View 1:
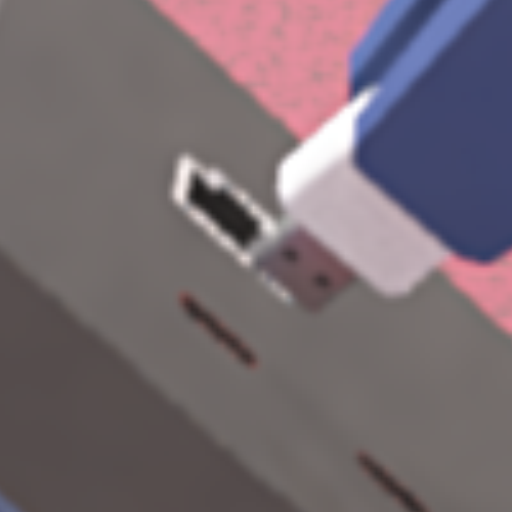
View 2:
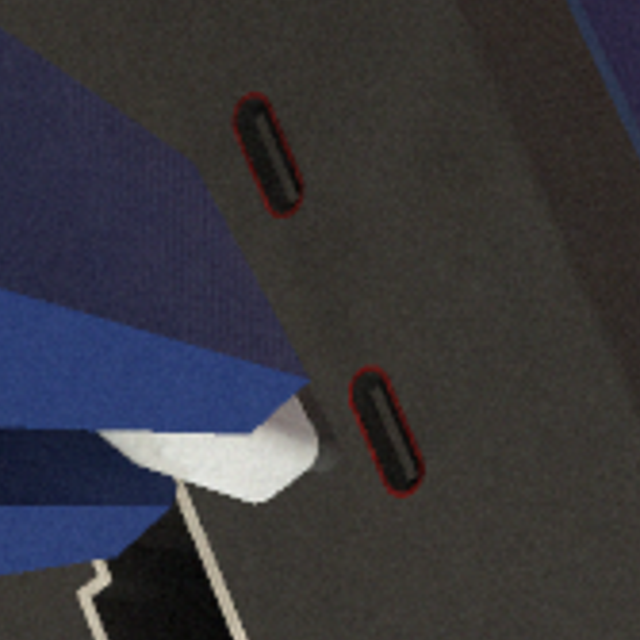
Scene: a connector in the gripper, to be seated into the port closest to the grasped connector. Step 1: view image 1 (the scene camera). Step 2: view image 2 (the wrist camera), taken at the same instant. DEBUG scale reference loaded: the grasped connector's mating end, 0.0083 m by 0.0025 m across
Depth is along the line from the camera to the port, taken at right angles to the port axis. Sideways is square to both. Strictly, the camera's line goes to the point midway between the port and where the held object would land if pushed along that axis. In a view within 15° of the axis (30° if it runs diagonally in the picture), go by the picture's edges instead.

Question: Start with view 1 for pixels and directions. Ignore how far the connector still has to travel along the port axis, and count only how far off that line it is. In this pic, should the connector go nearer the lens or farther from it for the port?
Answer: Nearer

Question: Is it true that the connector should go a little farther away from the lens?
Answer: No

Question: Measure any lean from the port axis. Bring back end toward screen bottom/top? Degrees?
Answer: Toward screen top, 2.3°

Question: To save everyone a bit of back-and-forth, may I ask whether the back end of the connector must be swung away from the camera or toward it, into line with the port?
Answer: Away

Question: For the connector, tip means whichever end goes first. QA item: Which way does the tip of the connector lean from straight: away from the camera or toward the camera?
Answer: The tip leans 7.1° away from the camera.

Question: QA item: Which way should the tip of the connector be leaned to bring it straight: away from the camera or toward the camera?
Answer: The tip should be leaned 7.1° toward the camera.

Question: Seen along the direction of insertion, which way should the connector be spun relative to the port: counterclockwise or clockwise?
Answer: It should be spun clockwise.
